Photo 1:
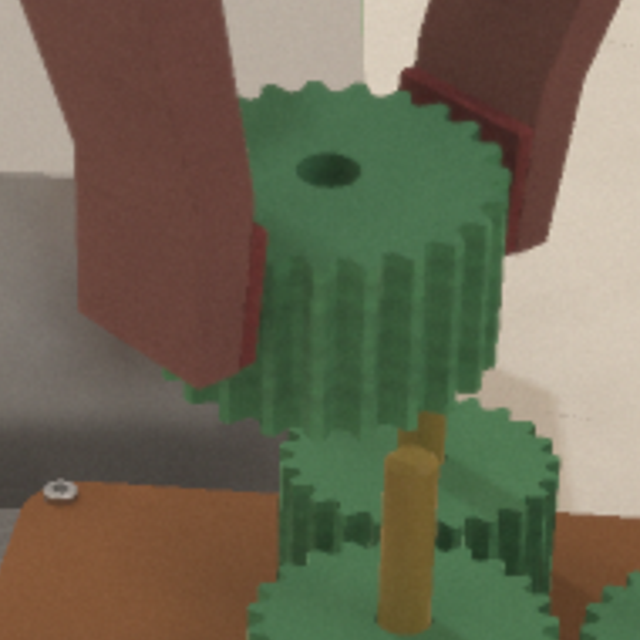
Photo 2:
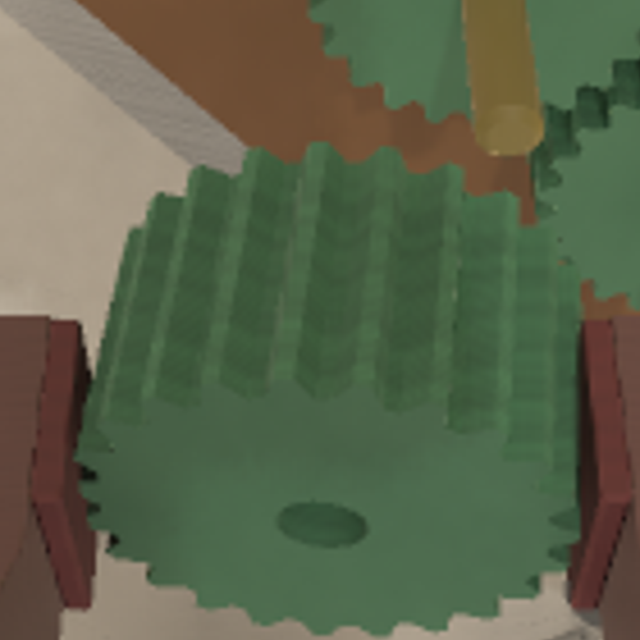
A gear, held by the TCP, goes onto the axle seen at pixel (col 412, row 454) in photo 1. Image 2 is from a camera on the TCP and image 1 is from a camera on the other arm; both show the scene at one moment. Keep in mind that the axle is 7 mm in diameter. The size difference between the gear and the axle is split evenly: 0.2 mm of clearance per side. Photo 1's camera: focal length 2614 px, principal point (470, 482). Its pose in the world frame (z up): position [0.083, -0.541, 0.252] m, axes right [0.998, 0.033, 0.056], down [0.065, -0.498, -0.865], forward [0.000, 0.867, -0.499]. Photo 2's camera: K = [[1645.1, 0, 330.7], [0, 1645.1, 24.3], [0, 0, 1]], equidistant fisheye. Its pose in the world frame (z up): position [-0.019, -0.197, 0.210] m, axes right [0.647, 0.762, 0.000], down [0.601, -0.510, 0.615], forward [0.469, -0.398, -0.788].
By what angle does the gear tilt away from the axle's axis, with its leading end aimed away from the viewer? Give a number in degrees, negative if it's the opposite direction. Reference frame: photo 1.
+8
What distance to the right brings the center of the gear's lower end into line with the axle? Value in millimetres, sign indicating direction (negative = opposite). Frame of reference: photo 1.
+11.2
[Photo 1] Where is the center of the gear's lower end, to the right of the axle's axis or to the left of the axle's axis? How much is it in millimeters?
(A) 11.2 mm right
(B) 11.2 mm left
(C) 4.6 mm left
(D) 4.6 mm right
B
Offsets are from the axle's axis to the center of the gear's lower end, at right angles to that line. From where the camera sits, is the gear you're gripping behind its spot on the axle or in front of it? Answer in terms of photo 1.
In front
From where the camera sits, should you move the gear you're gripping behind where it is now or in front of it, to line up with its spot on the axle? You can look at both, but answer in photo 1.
Behind
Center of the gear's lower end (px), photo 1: (325, 337)
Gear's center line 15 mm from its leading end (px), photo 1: (327, 230)
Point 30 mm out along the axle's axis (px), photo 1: (423, 238)
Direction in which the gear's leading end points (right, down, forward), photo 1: [-0.05, 0.79, 0.61]
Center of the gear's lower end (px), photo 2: (350, 300)
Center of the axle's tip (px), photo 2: (510, 138)
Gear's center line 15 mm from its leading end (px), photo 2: (332, 442)
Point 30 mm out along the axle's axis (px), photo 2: (538, 372)
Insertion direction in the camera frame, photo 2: [0.00, -0.62, 0.79]
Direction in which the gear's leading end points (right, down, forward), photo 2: [0.11, -0.68, 0.73]
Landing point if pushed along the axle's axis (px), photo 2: (348, 135)
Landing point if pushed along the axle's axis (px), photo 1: (320, 496)
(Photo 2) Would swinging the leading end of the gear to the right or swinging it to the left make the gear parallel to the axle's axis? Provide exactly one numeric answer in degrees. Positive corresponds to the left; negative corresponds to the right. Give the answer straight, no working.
+7
